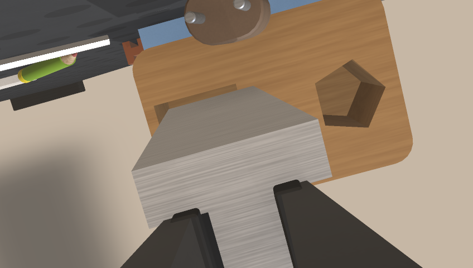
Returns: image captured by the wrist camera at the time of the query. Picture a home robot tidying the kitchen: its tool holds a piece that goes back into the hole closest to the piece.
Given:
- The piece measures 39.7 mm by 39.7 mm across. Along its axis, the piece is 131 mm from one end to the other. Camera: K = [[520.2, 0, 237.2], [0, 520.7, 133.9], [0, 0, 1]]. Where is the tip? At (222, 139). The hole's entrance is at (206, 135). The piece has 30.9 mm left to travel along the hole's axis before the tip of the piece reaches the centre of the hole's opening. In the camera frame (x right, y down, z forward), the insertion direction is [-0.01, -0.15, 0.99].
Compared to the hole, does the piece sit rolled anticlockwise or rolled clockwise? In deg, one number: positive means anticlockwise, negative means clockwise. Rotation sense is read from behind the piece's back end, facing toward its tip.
0
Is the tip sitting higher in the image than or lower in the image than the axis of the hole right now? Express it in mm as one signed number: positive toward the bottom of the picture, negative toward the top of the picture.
-3.1
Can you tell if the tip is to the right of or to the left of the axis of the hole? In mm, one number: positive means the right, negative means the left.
+9.2
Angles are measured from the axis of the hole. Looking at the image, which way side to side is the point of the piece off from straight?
Left
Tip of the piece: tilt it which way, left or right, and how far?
4° to the right
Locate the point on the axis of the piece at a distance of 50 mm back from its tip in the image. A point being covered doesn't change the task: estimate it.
(228, 160)
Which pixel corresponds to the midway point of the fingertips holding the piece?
(247, 214)
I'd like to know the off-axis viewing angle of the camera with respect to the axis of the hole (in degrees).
9 deg
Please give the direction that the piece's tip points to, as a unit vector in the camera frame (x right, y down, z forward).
[-0.07, -0.14, 0.99]
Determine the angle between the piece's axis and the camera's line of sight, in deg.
9 deg
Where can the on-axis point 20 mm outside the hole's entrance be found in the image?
(203, 141)
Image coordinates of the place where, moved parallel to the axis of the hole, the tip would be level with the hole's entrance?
(223, 129)
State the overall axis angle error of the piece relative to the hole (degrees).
4 deg
